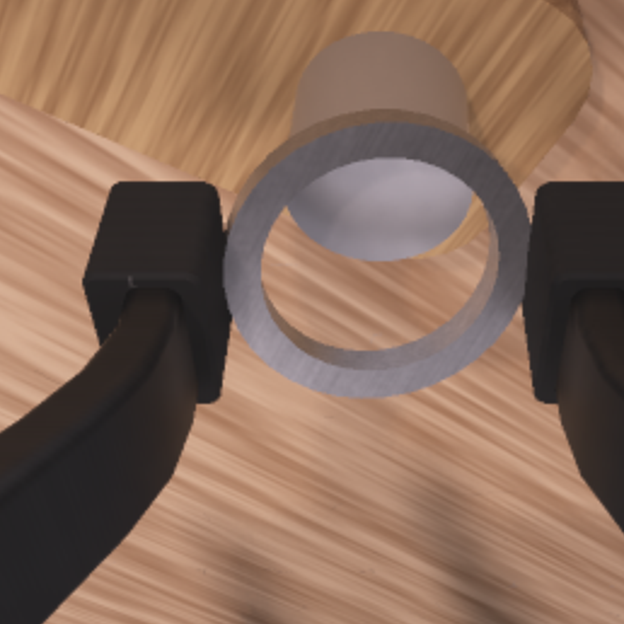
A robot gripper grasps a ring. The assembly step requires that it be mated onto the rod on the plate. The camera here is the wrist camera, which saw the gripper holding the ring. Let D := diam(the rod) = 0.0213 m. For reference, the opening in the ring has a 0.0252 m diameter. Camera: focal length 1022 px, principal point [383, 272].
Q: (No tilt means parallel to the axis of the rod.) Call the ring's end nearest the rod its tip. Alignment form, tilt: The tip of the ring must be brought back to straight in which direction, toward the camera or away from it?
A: The tip must be brought back 14° toward the camera.

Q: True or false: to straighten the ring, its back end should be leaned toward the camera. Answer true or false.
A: false

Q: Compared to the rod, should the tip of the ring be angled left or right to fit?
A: Right.

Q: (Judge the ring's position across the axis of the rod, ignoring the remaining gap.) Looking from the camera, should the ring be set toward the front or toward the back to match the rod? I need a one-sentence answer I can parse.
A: It should be set toward the front.

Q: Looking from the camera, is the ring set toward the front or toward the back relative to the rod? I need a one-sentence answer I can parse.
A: It is set toward the back.
